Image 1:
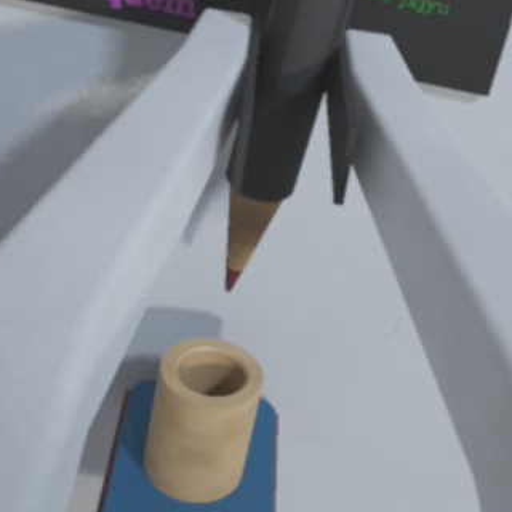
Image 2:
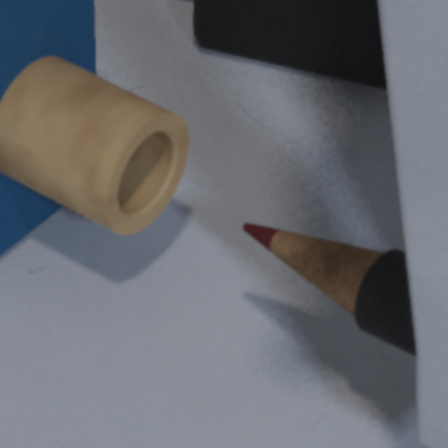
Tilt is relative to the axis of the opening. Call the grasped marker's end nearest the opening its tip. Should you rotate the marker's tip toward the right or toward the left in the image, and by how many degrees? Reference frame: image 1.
Toward the right, 4°
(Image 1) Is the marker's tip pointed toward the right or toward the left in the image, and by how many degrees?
Toward the left, 4°
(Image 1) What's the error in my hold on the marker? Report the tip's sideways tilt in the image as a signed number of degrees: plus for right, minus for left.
-4°
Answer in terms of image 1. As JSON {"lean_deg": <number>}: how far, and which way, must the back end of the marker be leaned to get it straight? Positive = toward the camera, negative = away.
{"lean_deg": -6}
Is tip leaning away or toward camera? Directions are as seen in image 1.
away
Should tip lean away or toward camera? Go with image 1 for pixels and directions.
toward
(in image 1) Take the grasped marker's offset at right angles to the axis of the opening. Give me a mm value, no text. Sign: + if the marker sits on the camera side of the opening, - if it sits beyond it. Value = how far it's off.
-0.7
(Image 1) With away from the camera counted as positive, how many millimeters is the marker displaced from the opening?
0.7 mm
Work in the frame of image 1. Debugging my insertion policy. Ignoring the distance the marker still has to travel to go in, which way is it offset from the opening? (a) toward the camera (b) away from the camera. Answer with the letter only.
b
